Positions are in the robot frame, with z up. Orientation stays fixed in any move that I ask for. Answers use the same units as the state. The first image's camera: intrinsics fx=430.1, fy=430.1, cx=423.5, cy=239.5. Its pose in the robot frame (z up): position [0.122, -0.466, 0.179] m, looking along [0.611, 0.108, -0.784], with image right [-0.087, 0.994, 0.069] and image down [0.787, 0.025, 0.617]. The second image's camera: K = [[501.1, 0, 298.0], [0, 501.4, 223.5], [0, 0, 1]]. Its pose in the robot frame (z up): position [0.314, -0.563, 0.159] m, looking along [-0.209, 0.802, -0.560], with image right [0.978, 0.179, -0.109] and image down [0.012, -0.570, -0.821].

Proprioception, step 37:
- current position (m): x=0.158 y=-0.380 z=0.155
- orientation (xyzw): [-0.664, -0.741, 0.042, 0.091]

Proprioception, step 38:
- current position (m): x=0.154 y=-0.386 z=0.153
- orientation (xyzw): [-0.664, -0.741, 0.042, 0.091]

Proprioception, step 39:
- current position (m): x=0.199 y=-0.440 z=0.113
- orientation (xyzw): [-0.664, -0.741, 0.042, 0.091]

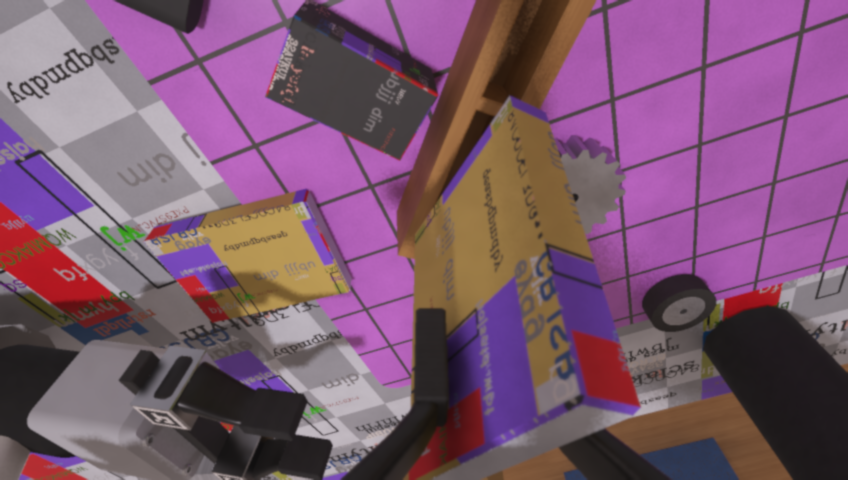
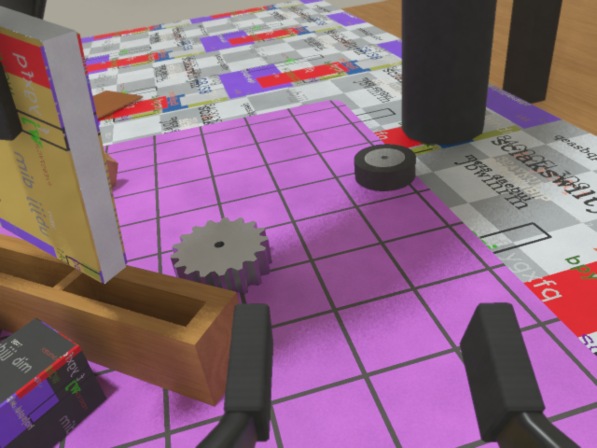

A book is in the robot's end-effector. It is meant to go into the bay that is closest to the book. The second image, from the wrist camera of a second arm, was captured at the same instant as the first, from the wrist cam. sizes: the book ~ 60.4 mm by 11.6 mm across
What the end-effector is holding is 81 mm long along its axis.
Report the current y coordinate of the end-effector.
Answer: -0.440 m
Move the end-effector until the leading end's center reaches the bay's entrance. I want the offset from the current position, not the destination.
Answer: x=0.020 y=0.003 z=-0.028
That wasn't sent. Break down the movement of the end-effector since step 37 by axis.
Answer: x=0.041 y=-0.060 z=-0.042
